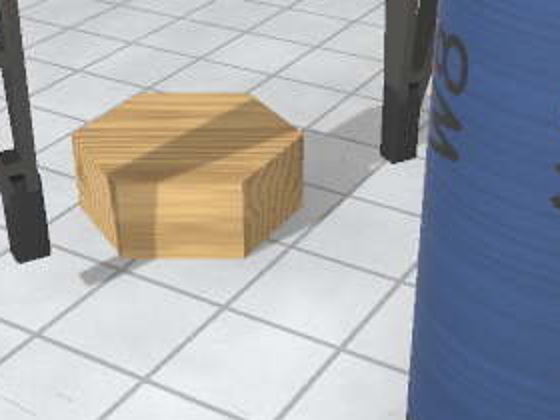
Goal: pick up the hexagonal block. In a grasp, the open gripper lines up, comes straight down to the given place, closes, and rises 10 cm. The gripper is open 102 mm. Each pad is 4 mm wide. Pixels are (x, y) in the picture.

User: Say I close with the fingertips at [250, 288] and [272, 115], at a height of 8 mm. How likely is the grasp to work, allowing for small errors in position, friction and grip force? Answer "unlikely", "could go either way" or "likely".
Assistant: could go either way
